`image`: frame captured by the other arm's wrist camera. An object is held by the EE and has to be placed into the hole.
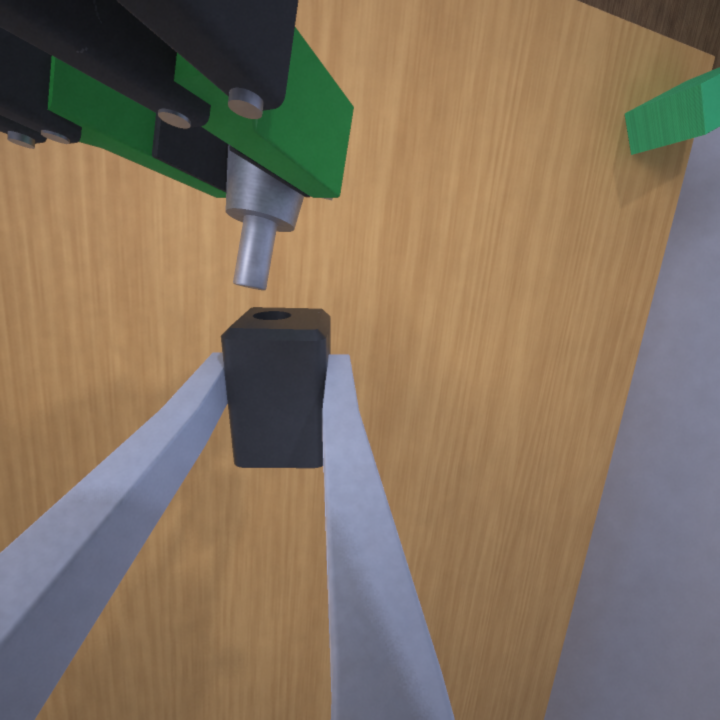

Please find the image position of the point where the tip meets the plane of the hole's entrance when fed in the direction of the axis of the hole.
(251, 309)
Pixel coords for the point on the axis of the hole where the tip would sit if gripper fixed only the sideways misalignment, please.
(271, 291)
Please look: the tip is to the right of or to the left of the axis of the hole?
left
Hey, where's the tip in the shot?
(249, 287)
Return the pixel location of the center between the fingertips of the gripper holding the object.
(277, 156)
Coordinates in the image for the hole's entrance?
(272, 315)
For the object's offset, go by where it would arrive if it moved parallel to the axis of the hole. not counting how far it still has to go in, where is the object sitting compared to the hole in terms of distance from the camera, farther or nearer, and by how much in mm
farther, 7.3 mm
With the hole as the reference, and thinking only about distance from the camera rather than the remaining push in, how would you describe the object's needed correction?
Closer to the camera
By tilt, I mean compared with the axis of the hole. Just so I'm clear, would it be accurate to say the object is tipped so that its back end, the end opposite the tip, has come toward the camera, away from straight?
No
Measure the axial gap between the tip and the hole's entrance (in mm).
6.3 mm
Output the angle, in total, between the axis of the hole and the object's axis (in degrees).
19°
